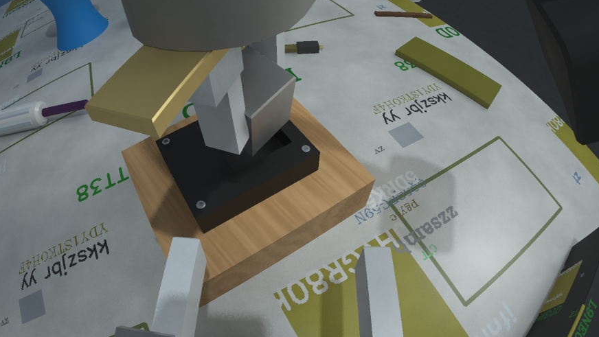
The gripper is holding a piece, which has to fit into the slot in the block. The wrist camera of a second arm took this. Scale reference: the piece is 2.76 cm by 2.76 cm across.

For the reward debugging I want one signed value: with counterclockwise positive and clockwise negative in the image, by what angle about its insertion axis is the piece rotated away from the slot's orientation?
17°
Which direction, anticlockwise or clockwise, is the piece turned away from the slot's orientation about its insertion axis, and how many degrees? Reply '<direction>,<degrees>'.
anticlockwise,17
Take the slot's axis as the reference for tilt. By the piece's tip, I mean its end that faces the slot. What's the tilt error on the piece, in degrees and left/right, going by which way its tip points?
3° left
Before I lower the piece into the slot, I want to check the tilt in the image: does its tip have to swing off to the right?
Yes
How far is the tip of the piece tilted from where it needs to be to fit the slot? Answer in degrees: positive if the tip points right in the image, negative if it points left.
-3°
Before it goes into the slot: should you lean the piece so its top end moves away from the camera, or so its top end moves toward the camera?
away
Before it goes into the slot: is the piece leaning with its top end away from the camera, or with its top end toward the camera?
toward
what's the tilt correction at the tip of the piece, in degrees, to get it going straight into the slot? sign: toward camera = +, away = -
+15°
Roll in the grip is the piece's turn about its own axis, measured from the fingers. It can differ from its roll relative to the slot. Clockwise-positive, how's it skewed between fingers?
+19°
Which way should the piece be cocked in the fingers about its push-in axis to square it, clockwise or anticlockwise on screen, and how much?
anticlockwise, 19°
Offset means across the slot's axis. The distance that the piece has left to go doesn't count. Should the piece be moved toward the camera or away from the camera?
away from the camera
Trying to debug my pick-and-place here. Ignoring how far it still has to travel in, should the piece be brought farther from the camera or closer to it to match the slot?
Farther
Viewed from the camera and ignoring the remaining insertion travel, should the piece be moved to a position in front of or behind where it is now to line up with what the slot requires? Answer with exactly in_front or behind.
behind
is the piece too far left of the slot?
no
